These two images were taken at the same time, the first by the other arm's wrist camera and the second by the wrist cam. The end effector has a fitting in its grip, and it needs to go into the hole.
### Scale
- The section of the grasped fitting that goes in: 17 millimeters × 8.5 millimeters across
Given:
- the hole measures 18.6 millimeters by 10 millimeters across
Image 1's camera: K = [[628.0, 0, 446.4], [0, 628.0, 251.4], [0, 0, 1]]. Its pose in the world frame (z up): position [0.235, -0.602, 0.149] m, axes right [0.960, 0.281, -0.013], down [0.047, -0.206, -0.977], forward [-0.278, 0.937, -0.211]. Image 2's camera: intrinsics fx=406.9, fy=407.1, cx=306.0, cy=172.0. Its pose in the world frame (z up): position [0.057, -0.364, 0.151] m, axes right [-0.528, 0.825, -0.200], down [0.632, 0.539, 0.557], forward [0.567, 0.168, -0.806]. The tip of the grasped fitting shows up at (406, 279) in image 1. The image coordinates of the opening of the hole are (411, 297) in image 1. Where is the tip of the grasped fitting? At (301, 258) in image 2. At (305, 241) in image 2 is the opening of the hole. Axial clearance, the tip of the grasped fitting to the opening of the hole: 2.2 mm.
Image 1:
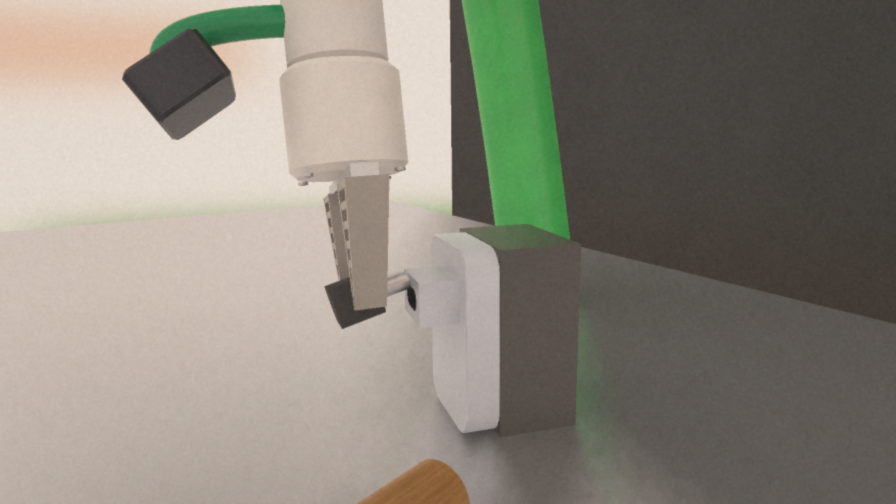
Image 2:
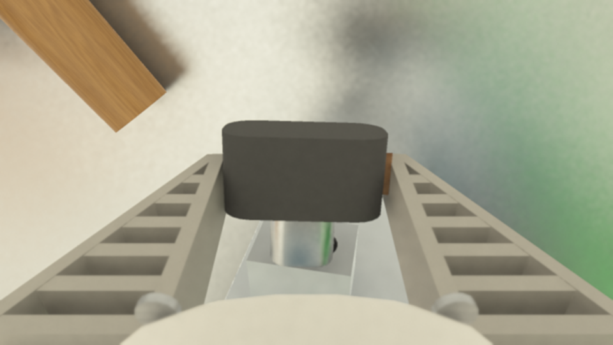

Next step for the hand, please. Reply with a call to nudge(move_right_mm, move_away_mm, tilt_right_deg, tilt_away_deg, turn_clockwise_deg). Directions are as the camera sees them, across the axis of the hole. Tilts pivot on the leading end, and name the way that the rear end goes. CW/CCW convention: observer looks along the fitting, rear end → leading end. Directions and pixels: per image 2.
nudge(1.1, 8.8, -2, -16, 12)
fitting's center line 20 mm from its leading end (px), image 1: (365, 294)
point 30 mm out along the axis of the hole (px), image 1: (347, 303)
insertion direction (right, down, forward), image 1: [0.96, -0.07, 0.28]
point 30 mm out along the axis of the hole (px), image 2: (304, 155)
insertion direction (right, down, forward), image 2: [0.01, 0.82, 0.57]
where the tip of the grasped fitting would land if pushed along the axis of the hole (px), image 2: (301, 264)
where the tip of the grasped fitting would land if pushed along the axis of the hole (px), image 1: (410, 278)
